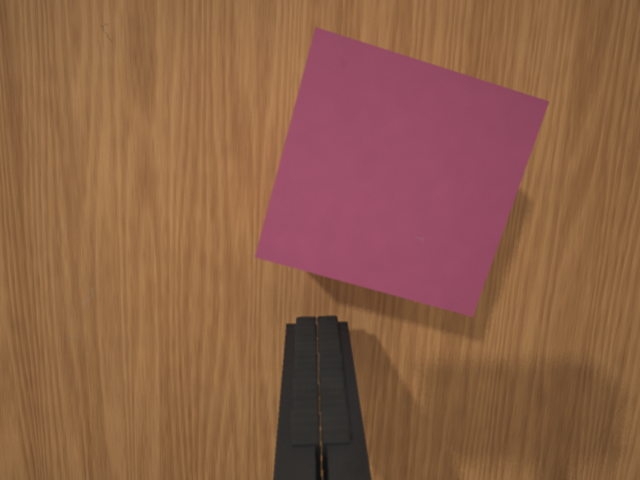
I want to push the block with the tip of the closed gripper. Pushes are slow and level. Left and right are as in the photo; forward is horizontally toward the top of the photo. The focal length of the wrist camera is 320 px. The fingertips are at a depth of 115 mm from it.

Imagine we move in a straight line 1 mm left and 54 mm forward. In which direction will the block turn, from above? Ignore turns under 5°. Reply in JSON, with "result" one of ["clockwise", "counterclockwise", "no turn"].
{"result": "clockwise"}

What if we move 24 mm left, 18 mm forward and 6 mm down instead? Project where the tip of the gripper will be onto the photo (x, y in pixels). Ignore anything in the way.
(252, 290)

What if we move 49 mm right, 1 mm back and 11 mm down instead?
(441, 333)

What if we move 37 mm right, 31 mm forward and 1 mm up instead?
(425, 258)
